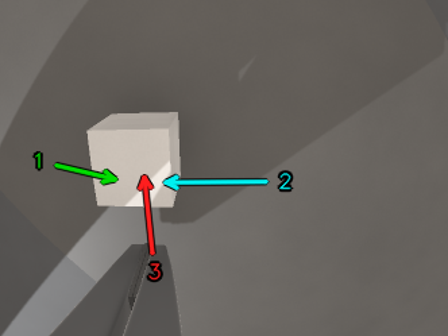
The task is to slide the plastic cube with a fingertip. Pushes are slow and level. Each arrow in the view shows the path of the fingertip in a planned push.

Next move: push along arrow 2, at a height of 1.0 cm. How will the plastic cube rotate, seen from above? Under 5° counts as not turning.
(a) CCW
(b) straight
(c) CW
c
